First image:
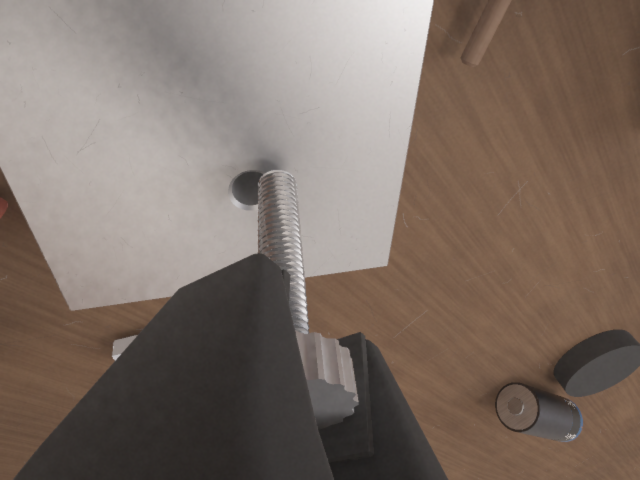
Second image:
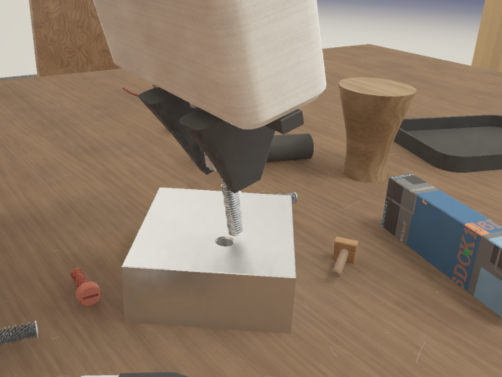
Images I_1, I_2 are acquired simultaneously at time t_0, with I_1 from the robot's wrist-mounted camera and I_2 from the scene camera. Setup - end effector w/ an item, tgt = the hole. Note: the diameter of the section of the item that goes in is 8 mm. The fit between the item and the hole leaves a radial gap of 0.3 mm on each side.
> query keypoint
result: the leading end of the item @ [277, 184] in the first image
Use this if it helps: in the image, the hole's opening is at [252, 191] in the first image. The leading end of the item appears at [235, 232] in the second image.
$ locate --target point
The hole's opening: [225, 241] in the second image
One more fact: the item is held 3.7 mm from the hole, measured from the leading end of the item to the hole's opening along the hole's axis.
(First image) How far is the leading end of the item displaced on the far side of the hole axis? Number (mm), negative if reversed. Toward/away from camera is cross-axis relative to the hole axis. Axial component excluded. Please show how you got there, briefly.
The first image: tip at [277, 184], hole at [252, 191]
The second image: tip at [235, 232], hole at [225, 241]
Let g be the gap along the axis, d the offset away from the first image's camera, and s the offset to the right in the first image
s ≈ 5.4 mm
In the first image it looks -0.4 mm out along the axis: 0.55 g + 0.84 d - 0.04 s = -0.4
In the second image it looks 4.8 mm out along the axis: 0.87 g - 0.5 d + 0.04 s = 4.8
Solving: g = 3.7 mm, d = -2.7 mm
So: -2.7

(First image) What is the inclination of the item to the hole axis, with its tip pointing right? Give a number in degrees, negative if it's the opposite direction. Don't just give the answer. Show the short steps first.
Tip at [277, 184]
20 mm back along its center line: [280, 258]
If it were straight, that would be at [295, 246]
The difference has a component of 17.8 px left
At about 5.84 px/mm, that's 17.8 / 5.84 = 3.0 mm
Its tail end leans asin(3.0 / 20) = 9° that way, so its tip points right
So: 9

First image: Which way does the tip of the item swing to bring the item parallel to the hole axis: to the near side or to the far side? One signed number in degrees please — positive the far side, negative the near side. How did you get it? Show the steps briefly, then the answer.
Tip at [277, 184]
20 mm back along its center line: [280, 258]
If it were straight, that would be at [295, 246]
The difference has a component of 9.2 px to the far side
At about 4.33 px/mm, that's 9.2 / 4.33 = 2.1 mm
Its tail end leans asin(2.1 / 20) = 6° that way, so its tip points to the near side
So: 6

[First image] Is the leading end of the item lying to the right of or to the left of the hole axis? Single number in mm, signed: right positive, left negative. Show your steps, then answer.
Tip at [277, 184], hole at [252, 191]
Gap along the axis ≈ 3.7 mm
Pushed straight in, it lands at [274, 174]
Its miss has a component of 25.6 px right
Scale that way ≈ 4.74 px/mm
Offset = 25.6 / 4.74 = 5.4 mm
So: 5.4

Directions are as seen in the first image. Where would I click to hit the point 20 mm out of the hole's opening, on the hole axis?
[265, 251]

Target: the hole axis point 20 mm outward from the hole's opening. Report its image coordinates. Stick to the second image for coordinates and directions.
[226, 205]

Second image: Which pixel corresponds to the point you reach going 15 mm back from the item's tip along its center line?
[232, 207]

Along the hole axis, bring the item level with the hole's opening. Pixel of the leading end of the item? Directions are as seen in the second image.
[235, 238]

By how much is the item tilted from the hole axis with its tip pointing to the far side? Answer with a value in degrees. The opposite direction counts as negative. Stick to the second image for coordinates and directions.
7

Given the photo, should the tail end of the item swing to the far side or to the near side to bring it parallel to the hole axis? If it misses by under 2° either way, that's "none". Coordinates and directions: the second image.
far side
